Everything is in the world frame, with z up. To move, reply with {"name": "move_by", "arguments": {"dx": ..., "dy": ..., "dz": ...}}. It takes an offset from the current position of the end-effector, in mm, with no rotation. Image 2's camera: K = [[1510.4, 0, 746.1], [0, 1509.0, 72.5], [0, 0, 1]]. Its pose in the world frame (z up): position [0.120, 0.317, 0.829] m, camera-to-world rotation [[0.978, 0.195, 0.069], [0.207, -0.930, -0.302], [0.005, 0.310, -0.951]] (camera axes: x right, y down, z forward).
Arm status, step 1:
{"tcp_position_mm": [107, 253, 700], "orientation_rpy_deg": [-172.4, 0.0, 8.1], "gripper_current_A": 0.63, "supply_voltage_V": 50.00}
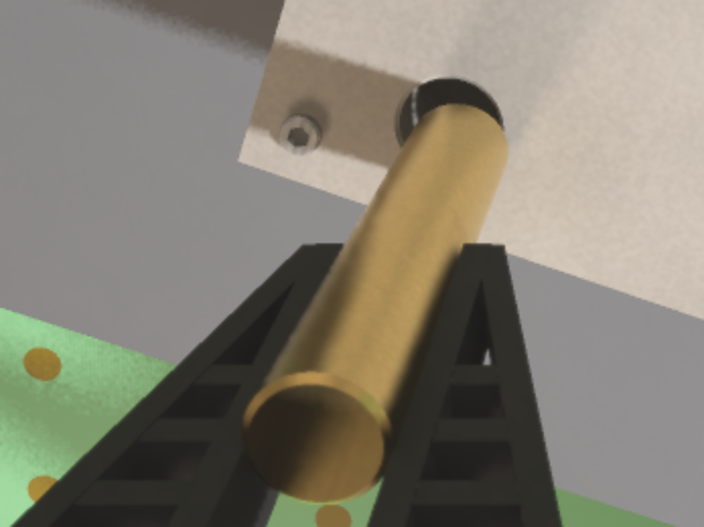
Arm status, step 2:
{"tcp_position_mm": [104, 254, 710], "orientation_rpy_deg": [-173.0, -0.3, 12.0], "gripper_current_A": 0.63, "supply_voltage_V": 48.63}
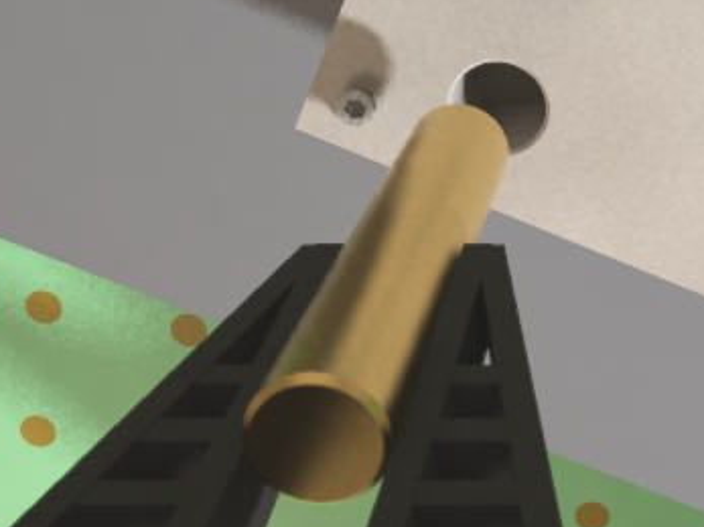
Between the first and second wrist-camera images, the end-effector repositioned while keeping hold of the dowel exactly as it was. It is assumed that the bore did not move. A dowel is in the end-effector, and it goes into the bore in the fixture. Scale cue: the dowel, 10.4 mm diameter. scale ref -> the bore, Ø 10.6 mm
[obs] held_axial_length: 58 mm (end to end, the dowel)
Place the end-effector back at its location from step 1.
{"name": "move_by", "arguments": {"dx": 3, "dy": -1, "dz": -10}}
